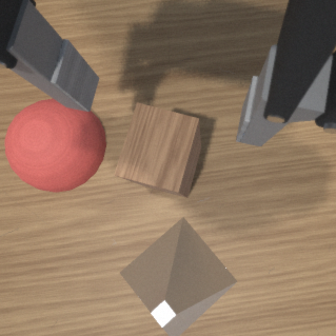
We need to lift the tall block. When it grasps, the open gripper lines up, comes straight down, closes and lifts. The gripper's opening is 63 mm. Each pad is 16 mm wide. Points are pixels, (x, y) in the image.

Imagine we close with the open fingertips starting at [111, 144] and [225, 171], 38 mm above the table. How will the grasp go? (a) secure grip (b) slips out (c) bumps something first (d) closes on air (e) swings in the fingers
a
